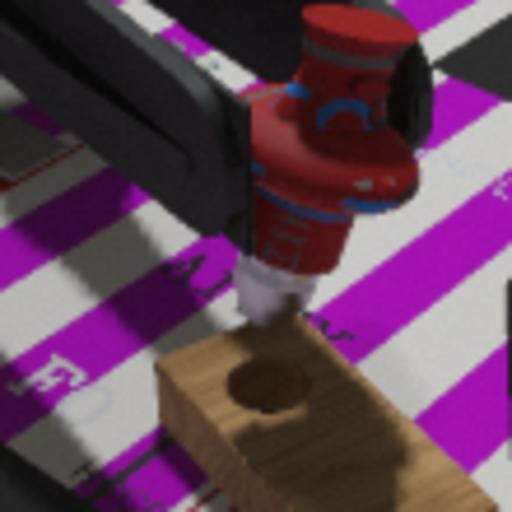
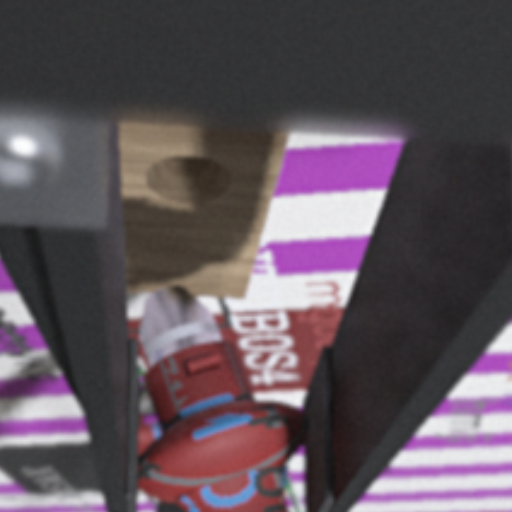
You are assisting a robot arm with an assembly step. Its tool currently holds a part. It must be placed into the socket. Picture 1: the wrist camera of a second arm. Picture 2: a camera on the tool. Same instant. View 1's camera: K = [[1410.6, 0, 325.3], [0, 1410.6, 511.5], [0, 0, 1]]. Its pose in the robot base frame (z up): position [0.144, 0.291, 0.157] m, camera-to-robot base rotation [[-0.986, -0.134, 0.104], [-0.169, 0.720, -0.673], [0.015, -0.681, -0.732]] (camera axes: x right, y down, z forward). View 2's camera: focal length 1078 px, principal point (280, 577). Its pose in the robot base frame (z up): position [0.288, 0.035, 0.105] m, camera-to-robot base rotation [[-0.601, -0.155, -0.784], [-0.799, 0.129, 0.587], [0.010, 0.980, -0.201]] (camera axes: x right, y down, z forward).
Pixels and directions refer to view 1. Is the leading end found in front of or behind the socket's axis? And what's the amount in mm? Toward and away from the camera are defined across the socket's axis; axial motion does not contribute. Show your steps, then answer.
View 1: leading end at (262, 315), socket at (268, 384)
View 2: leading end at (165, 296), socket at (188, 180)
Let g be the gap along the axis, d the offset away from view 1's camera, and s the offset to the right in view 1
s ≈ -0.6 mm
In view 1 it looks 9.7 mm out along the axis: 0.74 g + 0.67 d = 9.7
In view 2 it looks 16.7 mm out along the axis: 0.85 g - 0.43 d + 0.31 s = 16.7
Solving: g = 17.4 mm, d = -4.8 mm
Answer: 4.8 mm in front
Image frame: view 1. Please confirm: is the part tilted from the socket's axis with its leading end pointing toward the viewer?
Yes
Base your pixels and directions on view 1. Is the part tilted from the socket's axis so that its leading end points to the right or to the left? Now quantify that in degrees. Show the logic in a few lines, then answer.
Leading end at (262, 315)
30 mm back along its center line: (330, 118)
If it were straight, that would be at (258, 126)
The difference has a component of 72.4 px to the right
At about 7.9 px/mm, that's 72.4 / 7.9 = 9.2 mm
Its tail end leans asin(9.2 / 30) = 18° that way, so its leading end points to the left
Answer: 18° left
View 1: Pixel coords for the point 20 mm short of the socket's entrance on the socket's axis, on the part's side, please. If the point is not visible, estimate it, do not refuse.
(266, 278)
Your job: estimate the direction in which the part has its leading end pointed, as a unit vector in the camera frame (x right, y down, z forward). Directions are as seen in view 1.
[-0.31, 0.76, 0.57]
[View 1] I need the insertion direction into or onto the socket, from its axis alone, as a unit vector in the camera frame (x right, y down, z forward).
[-0.02, 0.68, 0.73]
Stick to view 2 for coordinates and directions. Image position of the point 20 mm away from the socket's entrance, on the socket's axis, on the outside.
(187, 302)
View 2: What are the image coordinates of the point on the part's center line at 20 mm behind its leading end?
(209, 417)
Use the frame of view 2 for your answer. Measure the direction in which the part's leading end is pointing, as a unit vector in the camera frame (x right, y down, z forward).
[-0.34, -0.93, 0.11]
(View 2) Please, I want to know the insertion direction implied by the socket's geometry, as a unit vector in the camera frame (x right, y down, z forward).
[-0.01, -0.98, 0.20]
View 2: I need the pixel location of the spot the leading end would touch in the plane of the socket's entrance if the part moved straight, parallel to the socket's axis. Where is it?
(166, 192)
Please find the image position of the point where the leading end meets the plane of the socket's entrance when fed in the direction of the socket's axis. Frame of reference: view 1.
(264, 406)
